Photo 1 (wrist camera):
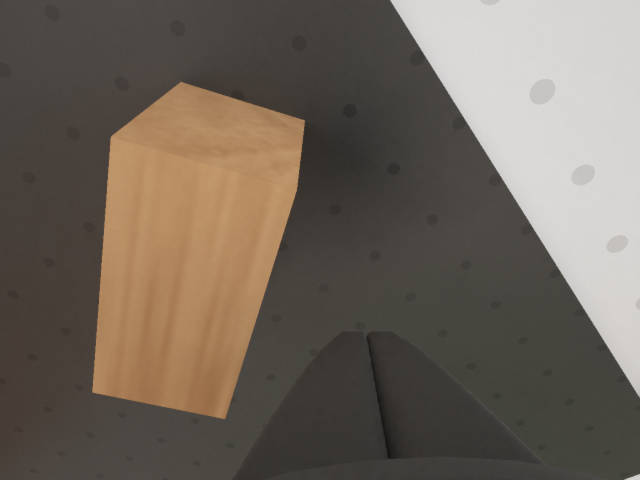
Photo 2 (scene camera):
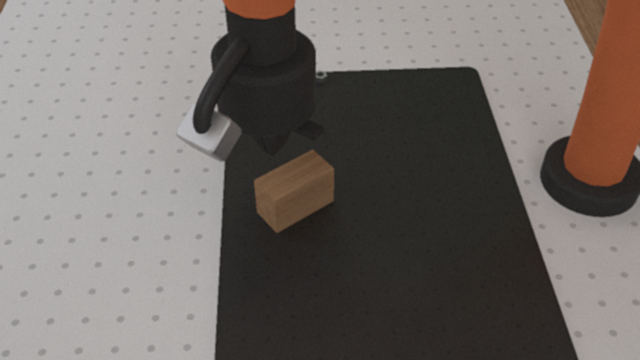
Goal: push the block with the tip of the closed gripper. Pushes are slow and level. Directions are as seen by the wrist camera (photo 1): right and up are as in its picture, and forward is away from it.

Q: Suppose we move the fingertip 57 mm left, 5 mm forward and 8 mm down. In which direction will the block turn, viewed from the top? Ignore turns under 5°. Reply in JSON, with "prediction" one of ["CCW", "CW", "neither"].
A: {"prediction": "CW"}

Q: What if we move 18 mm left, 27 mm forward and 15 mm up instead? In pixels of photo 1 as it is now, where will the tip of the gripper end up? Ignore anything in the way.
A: (294, 270)

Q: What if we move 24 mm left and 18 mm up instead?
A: (260, 261)

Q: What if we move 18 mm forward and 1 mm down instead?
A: (359, 330)
